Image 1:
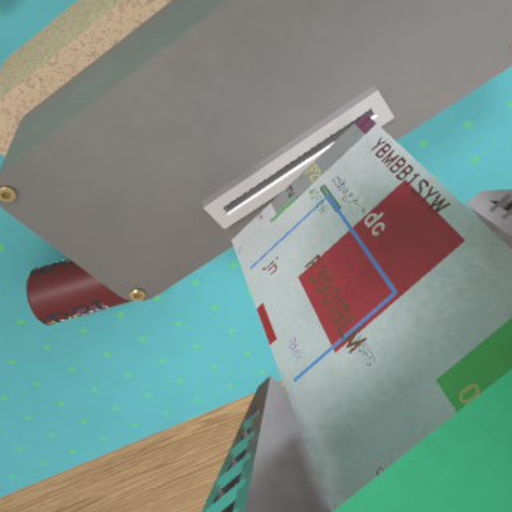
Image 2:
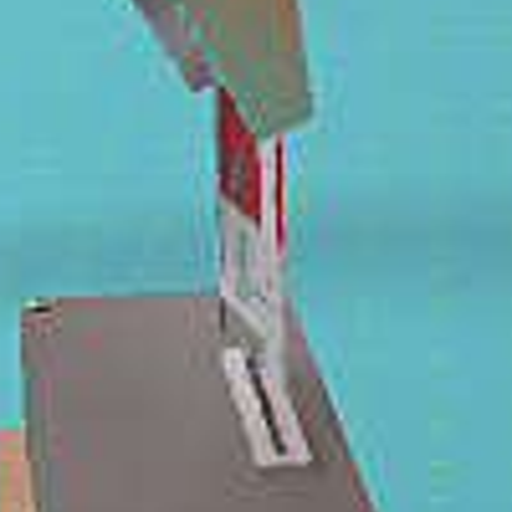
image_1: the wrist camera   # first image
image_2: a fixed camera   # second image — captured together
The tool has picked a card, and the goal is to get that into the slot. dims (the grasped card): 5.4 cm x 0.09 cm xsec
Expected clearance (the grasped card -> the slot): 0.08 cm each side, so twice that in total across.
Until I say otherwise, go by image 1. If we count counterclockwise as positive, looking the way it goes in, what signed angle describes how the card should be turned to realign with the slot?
-7°
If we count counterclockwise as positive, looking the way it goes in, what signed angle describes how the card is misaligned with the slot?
7°
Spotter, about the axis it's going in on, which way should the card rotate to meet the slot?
Clockwise
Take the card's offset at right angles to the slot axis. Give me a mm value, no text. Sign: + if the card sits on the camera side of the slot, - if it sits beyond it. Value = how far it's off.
2.4
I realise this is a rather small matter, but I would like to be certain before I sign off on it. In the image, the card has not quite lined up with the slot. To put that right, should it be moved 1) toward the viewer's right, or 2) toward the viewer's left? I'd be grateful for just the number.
1
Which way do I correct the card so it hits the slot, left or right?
right
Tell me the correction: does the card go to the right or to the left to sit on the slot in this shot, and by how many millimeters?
To the right, 1.6 millimeters
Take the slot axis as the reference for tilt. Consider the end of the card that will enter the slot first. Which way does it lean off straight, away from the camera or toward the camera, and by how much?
Away from the camera, 2°
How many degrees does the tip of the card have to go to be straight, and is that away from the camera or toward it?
2°, toward the camera
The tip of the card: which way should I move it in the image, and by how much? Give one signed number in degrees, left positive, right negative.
-7°
